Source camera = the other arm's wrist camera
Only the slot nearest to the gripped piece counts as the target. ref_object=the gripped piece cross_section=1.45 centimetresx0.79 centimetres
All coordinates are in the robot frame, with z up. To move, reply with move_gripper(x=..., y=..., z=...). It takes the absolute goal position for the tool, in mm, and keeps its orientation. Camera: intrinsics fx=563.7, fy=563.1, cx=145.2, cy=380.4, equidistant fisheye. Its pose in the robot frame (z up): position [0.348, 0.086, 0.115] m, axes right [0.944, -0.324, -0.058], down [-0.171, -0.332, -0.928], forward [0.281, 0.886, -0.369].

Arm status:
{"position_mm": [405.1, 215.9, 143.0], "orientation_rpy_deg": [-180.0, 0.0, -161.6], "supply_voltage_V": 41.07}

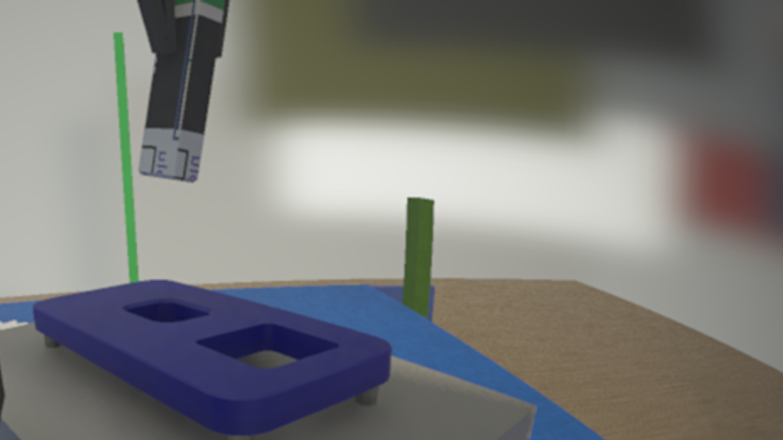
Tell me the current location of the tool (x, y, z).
[405.1, 215.9, 143.0]
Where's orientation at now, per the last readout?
[-180.0, 0.0, -161.6]
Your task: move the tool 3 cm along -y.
move_gripper(x=405.1, y=185.9, z=143.0)
